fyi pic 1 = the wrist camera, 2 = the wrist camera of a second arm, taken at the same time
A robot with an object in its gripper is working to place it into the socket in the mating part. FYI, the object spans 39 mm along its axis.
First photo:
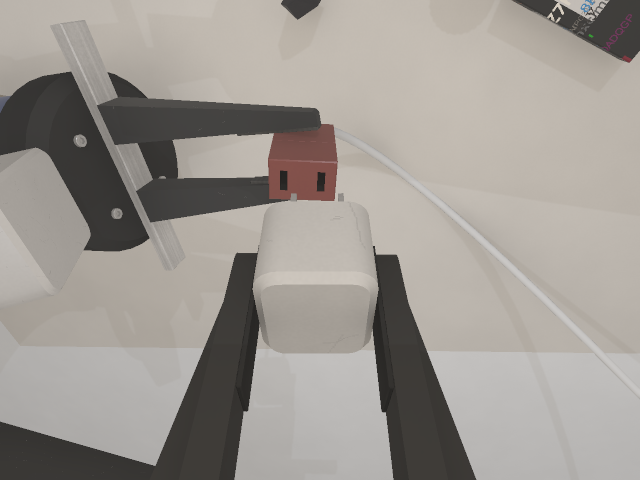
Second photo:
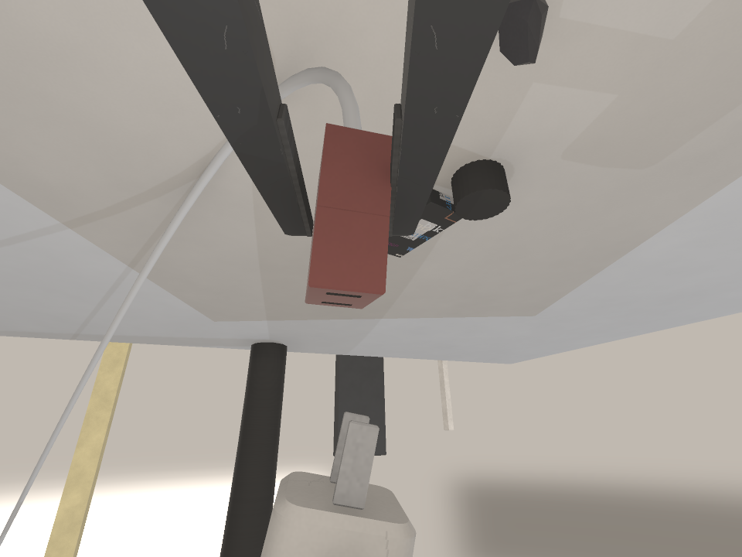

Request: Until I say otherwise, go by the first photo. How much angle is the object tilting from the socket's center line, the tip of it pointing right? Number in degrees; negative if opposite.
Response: 1

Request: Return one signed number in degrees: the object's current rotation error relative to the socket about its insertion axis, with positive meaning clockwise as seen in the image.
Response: -3

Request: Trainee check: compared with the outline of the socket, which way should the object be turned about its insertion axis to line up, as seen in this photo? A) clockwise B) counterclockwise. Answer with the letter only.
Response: A

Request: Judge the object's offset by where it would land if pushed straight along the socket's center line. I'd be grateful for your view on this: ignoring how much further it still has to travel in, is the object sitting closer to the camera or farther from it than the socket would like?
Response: closer

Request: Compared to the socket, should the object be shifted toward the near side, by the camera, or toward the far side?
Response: Toward the far side, 7 mm.

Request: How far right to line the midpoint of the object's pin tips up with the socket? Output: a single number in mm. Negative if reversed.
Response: -5

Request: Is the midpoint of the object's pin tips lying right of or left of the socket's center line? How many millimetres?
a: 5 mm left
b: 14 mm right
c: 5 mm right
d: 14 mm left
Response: c

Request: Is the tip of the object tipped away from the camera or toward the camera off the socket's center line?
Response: toward

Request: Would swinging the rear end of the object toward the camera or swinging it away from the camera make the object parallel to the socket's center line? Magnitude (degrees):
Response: toward, 8 degrees

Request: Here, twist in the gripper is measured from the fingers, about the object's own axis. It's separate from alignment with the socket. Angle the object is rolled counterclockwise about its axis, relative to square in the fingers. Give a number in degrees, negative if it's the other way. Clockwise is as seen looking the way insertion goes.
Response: 1

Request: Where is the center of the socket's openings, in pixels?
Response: [302, 181]

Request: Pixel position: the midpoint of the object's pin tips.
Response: [317, 201]

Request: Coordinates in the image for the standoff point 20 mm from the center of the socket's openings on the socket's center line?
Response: [300, 212]

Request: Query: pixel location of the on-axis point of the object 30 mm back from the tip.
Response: [316, 287]

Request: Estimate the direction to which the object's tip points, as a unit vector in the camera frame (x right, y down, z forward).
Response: [0.00, -0.69, 0.72]

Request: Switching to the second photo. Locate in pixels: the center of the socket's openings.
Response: [340, 299]

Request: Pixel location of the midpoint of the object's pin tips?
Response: [360, 418]

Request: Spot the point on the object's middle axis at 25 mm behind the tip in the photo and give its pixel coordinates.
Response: [334, 544]

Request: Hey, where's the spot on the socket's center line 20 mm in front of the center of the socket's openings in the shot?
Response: [331, 392]

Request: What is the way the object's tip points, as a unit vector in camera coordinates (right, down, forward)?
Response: [0.21, -0.94, 0.26]

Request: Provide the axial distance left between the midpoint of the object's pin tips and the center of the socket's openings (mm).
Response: 26 mm

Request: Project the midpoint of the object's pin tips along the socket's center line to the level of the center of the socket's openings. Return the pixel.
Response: [368, 305]

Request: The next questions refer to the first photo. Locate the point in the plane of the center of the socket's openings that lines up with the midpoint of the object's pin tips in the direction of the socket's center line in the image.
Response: [316, 161]

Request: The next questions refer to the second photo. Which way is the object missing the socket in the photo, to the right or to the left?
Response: It's missing it to the right.
